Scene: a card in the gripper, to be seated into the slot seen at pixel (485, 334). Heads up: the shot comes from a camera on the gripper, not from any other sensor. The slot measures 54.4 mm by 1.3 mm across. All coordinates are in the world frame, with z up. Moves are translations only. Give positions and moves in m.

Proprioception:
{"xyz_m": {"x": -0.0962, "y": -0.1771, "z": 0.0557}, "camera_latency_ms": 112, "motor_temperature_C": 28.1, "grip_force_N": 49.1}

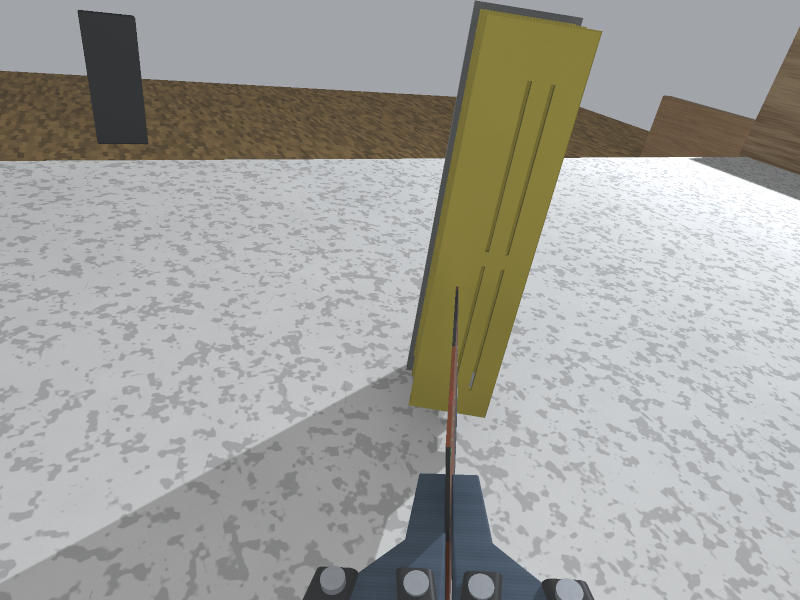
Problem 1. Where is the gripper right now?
{"x": -0.0962, "y": -0.1771, "z": 0.0557}
